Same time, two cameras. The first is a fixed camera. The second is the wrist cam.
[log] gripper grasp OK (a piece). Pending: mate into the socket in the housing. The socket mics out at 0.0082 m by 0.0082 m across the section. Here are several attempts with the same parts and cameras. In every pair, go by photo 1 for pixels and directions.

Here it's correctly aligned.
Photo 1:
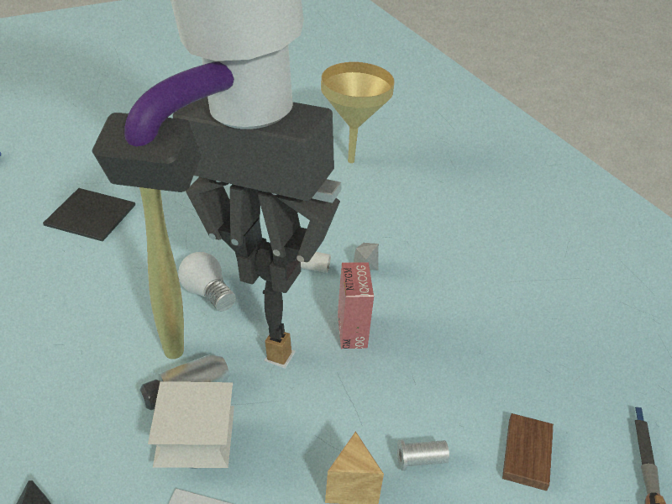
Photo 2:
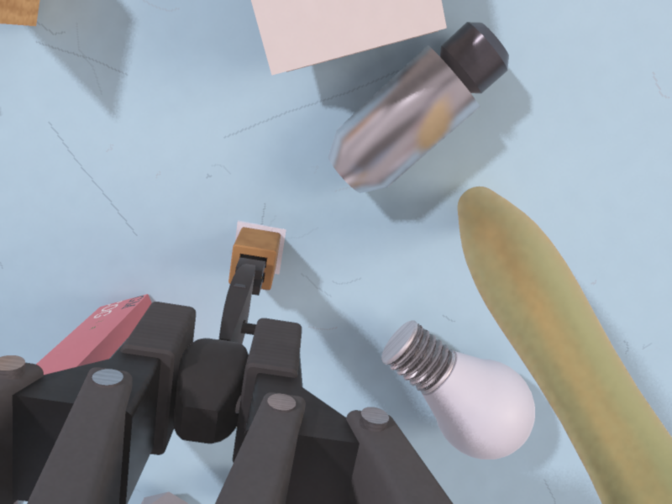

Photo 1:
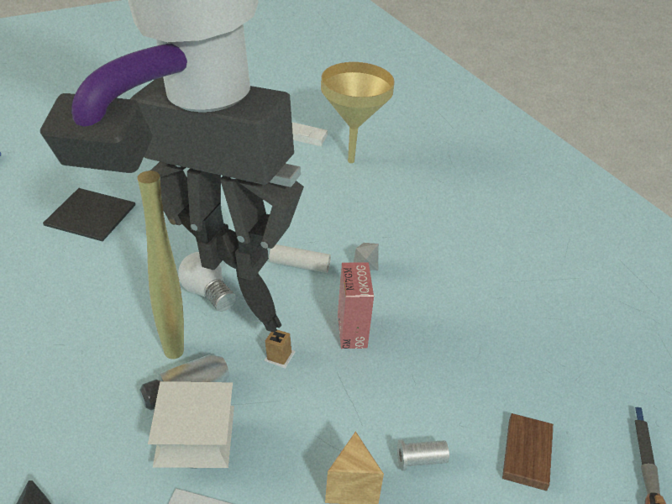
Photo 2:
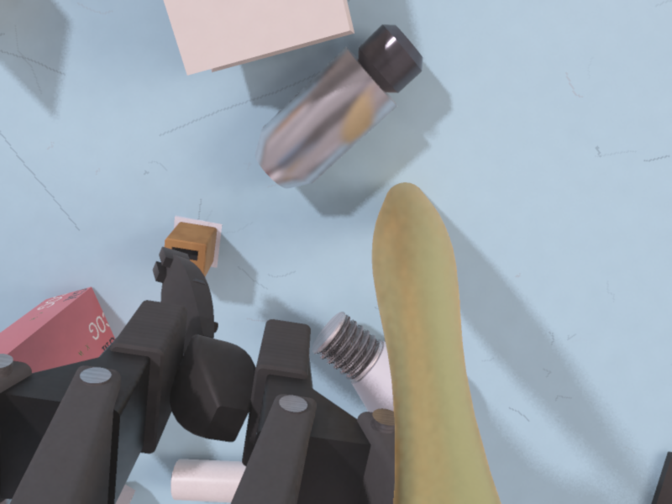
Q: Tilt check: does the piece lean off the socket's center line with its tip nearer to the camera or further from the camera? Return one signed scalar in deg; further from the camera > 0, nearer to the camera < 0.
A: -12
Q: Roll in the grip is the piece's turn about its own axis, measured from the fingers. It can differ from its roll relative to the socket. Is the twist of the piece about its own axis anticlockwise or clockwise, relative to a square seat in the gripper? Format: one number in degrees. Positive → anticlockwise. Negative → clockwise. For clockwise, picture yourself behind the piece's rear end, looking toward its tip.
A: -17
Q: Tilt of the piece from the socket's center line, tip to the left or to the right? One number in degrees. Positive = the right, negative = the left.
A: 18
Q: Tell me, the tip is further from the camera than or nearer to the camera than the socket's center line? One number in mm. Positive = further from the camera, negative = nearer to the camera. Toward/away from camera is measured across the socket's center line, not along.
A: -4.7
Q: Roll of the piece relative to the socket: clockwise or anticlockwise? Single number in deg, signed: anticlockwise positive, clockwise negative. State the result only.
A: -17
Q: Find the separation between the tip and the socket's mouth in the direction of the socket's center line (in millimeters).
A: 13.4

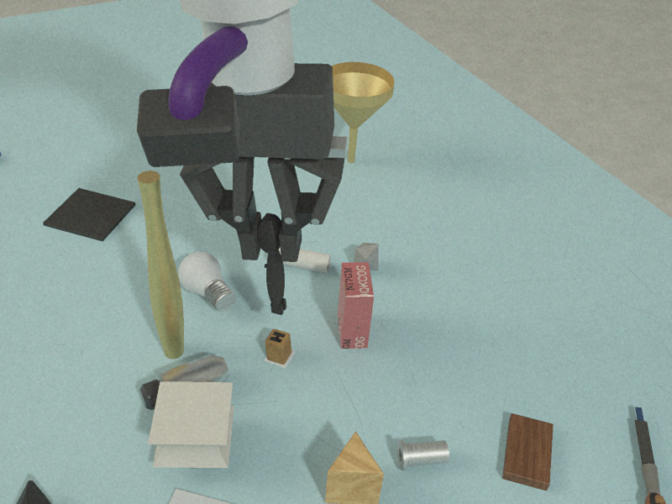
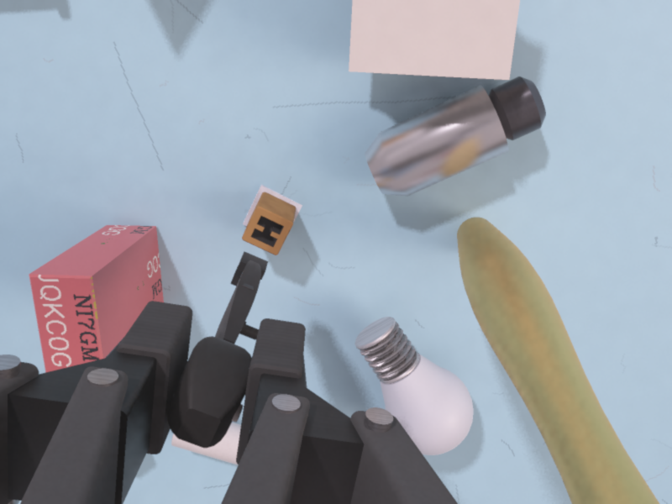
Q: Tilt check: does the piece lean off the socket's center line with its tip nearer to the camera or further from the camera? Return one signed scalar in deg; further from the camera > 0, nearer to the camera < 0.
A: 0
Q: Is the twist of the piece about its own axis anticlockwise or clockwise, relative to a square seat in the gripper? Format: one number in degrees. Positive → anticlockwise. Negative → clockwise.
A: -15
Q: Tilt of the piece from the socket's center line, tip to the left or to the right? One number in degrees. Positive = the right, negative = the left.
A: 0
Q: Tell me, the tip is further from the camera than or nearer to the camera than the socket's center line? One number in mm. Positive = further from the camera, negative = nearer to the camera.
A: 3.8
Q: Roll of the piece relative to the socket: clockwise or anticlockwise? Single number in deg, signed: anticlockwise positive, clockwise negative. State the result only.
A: 2
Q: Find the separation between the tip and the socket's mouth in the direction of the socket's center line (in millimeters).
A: 20.5
